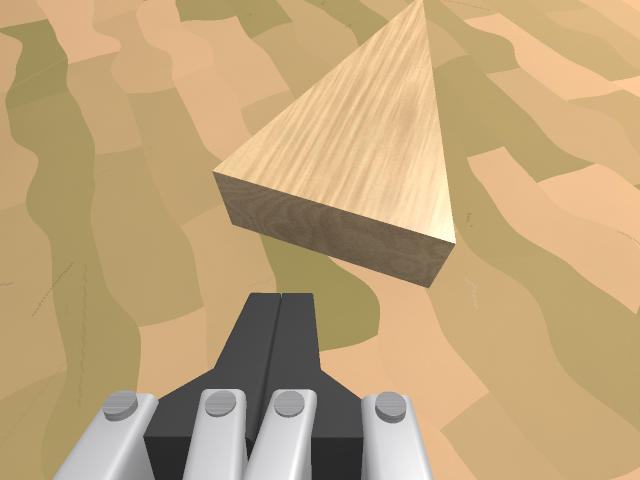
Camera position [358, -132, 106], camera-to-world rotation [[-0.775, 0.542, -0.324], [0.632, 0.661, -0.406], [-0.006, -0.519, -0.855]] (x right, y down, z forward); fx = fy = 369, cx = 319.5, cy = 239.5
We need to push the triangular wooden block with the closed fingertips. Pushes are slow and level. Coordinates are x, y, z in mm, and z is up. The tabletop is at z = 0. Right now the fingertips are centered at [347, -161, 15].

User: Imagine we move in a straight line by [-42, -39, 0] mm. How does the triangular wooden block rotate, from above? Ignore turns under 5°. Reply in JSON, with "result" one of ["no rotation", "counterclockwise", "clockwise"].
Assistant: {"result": "clockwise"}

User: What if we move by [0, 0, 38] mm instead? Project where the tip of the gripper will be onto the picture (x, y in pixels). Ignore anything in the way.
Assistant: [261, 249]

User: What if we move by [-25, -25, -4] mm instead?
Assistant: [301, 217]

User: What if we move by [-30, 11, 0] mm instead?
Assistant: [399, 289]

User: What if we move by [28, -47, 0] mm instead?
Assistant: [101, 259]
